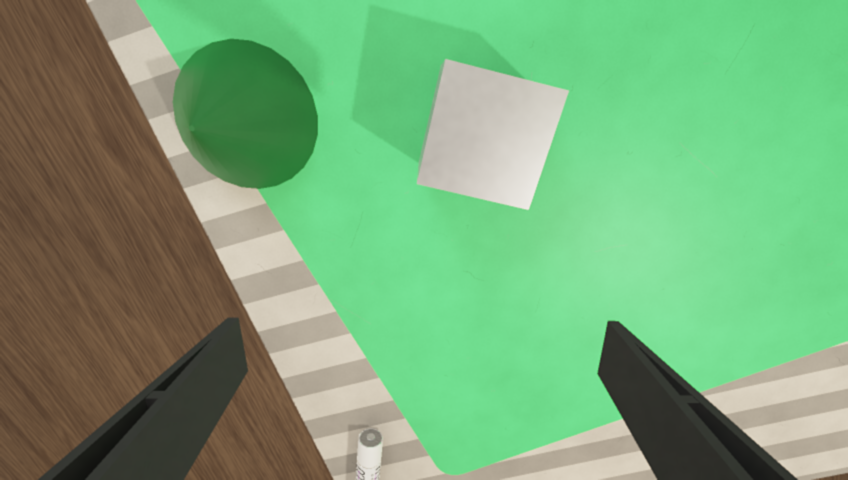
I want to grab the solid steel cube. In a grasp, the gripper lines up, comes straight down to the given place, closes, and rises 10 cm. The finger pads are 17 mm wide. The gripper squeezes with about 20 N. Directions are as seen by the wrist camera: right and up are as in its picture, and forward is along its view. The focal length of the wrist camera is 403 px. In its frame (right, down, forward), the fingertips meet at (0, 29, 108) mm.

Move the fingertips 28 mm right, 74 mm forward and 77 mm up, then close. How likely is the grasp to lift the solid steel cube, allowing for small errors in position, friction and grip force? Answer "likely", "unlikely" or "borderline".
borderline

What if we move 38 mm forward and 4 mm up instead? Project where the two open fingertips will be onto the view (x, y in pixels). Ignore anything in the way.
(290, 305) and (555, 308)

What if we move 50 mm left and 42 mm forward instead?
(159, 315) and (417, 317)
